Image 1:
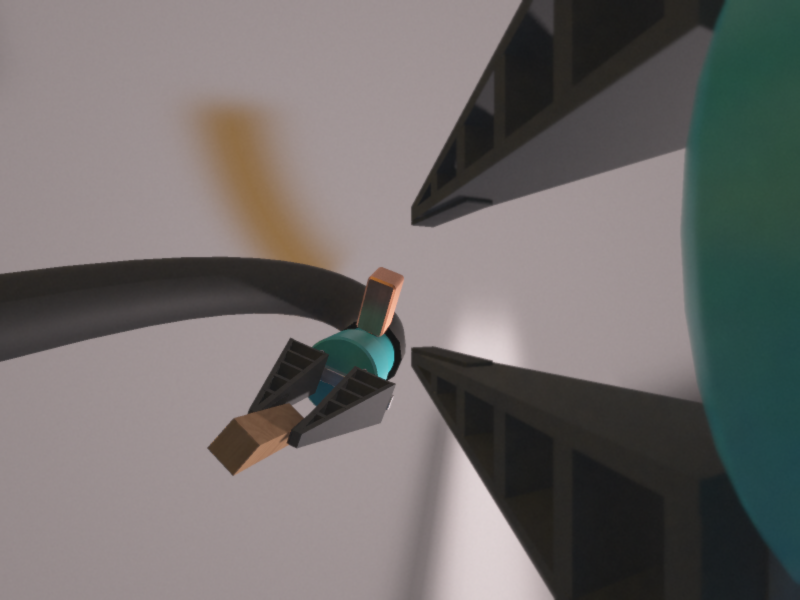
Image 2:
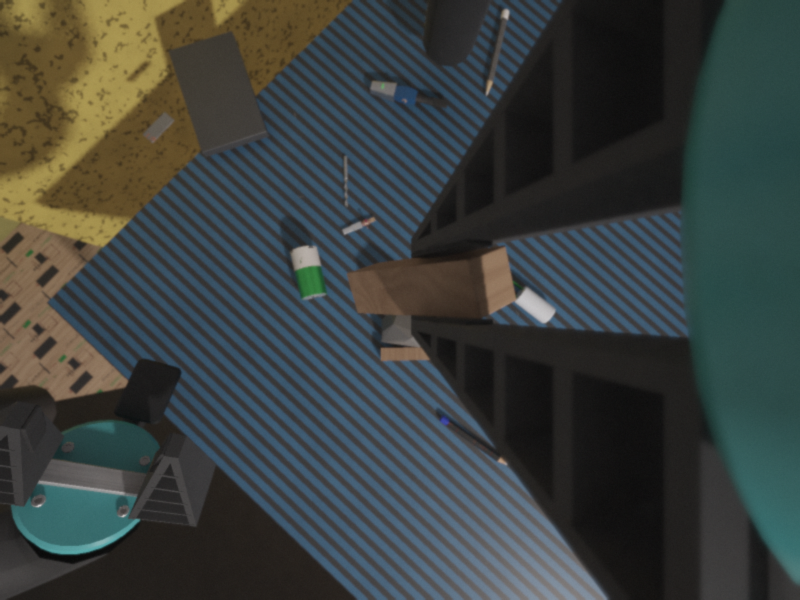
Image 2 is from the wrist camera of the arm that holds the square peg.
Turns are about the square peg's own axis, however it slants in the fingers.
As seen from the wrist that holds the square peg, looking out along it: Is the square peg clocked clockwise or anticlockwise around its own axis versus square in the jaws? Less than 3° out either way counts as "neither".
Anticlockwise
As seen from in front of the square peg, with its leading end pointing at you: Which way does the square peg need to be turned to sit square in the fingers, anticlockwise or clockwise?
Anticlockwise
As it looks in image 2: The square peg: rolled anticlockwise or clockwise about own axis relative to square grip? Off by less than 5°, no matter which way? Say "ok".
Anticlockwise
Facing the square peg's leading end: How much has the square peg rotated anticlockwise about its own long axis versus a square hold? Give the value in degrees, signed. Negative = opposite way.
-18
